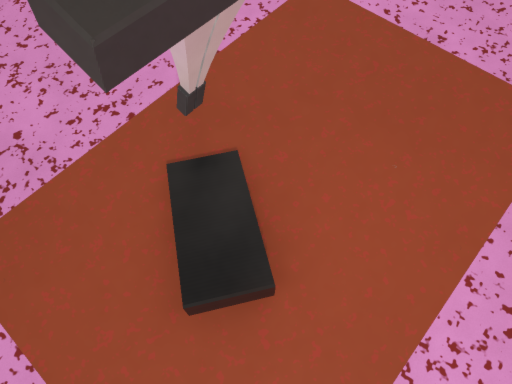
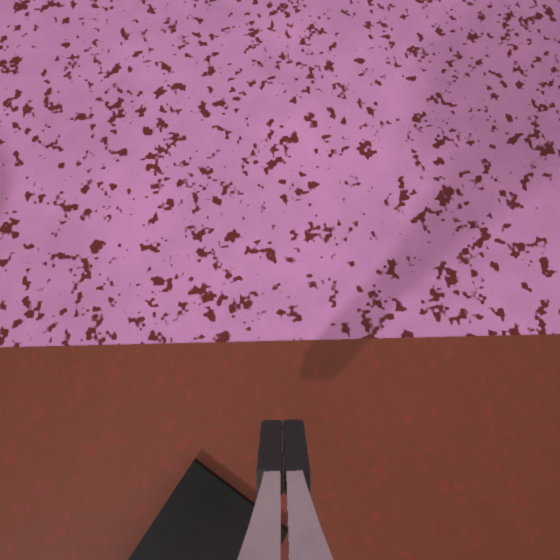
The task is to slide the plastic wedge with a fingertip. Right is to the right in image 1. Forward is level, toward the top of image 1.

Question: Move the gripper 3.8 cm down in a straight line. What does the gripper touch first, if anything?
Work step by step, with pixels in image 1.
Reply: Path of the gripper's tip: (189, 105) to (196, 135)
Height above the table: 1.8 cm to -2.0 cm
After 1.8 cm, a finger hits the table at (195, 124).
Answer: The table
